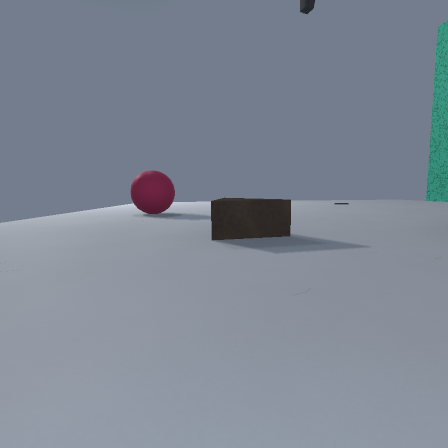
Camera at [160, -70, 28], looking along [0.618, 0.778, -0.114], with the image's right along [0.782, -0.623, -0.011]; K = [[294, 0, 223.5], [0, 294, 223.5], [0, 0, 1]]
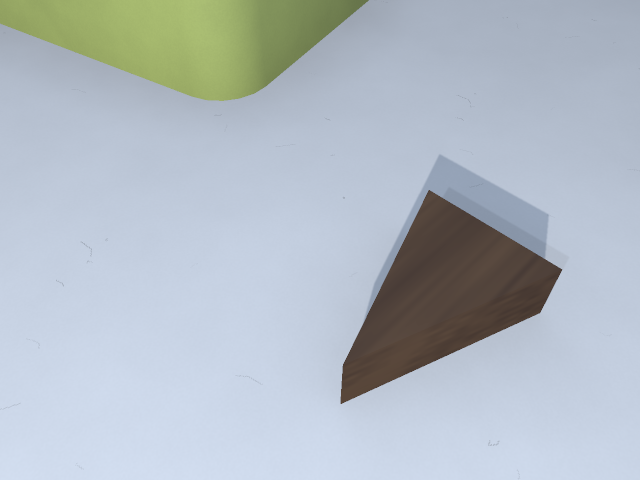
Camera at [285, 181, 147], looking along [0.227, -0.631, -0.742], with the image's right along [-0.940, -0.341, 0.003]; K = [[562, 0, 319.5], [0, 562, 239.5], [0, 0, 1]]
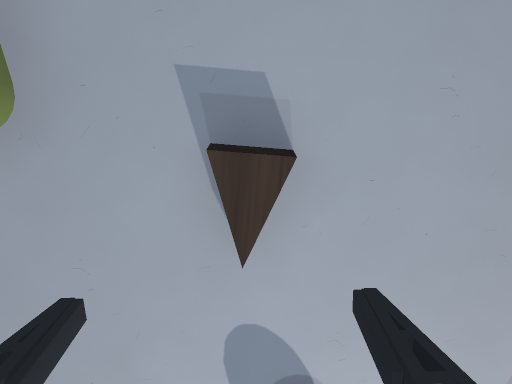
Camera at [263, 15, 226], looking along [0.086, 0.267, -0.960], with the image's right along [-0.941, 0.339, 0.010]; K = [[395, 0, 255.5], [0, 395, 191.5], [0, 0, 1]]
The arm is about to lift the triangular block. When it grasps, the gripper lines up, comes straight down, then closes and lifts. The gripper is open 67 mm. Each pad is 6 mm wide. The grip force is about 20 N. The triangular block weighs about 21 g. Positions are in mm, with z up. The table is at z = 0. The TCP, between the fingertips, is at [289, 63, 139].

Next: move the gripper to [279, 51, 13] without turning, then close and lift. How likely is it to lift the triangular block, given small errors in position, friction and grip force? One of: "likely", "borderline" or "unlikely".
borderline
